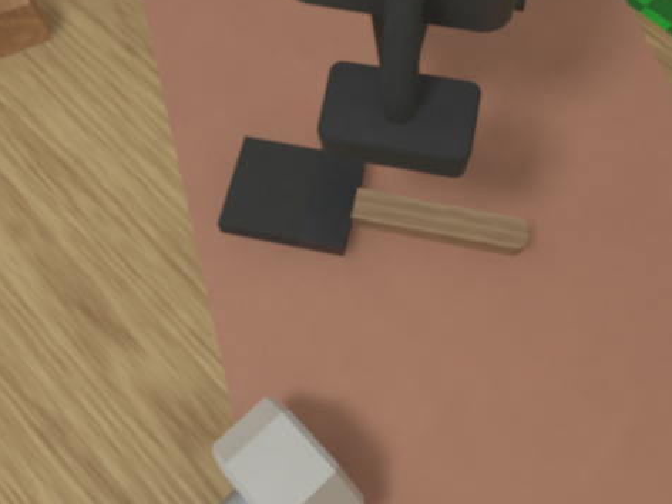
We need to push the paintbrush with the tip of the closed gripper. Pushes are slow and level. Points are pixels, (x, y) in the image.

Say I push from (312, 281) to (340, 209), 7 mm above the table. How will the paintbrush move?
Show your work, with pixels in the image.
In the image, it goes mostly up.
The center of mass is at (343, 204).
The push's line passes through the center of mass.
Pushing up, through the center of mass, slides it with almost no turn.
Answer: It slides along with almost no turn.
